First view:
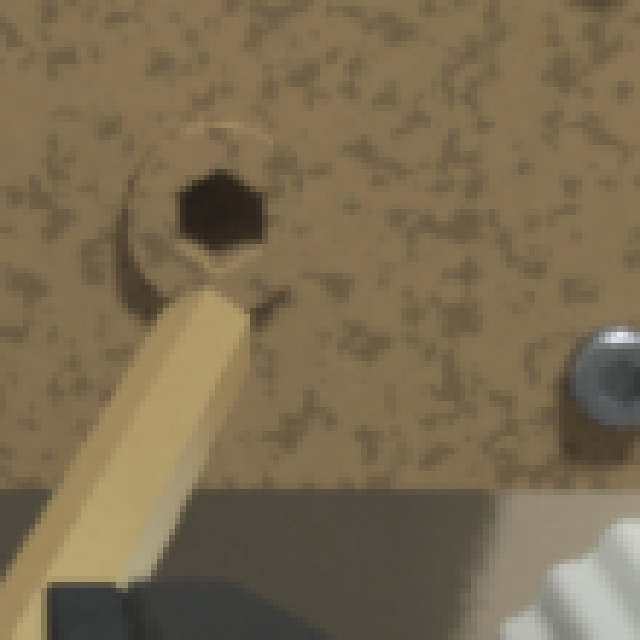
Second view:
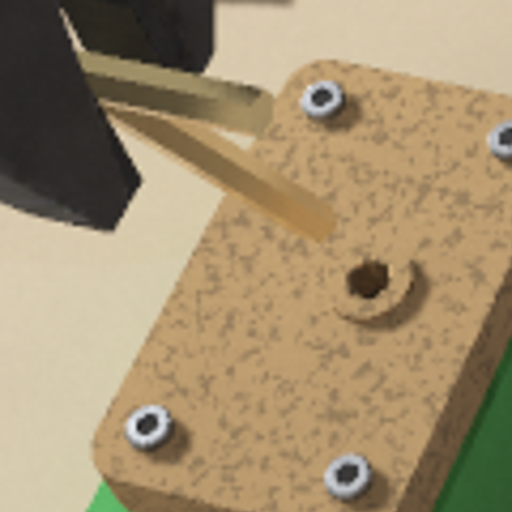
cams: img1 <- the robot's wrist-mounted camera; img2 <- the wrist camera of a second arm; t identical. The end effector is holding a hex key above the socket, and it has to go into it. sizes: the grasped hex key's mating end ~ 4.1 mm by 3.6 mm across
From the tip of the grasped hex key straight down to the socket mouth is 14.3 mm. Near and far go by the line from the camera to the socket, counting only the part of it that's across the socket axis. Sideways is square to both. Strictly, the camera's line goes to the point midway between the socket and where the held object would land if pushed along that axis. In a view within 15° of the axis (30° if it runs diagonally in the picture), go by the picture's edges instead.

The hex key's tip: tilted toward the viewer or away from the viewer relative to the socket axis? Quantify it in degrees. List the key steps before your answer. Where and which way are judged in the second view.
Tip at [318, 223]
30 mm back along its center line: [178, 136]
If it were straight, that would be at [224, 37]
The difference has a component of 56.4 px toward the viewer
At about 8.76 px/mm, that's 56.4 / 8.76 = 6.4 mm
Its tail end leans asin(6.4 / 30) = 12° that way, so its tip points away from the viewer
=> Away, 12°
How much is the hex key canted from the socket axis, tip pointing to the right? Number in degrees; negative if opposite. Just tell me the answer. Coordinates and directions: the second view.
14
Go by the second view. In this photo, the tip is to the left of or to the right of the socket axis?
Left
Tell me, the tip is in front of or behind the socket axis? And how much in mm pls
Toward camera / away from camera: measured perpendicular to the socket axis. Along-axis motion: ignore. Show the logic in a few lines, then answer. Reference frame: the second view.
The second view: tip at [318, 223], socket at [368, 279]
The first view: tip at [208, 334], socket at [219, 221]
Let g be the gap along the axis, d the offset away from the second view's camera, and s the offset to the right in the second view
s ≈ -1.8 mm
In the second view it looks 6.9 mm out along the axis: 0.59 g + 0.81 d = 6.9
In the first view it looks -2.4 mm across the axis (right is positive): 0.93 d + 0.37 s = -2.4
Solving: g = 14.3 mm, d = -1.9 mm
=> In front, 1.9 mm
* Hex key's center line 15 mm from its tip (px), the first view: [134, 473]
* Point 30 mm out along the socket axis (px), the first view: [345, 491]
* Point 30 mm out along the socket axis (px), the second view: [283, 105]
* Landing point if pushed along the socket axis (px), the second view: [358, 302]
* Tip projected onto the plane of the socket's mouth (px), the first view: [163, 222]
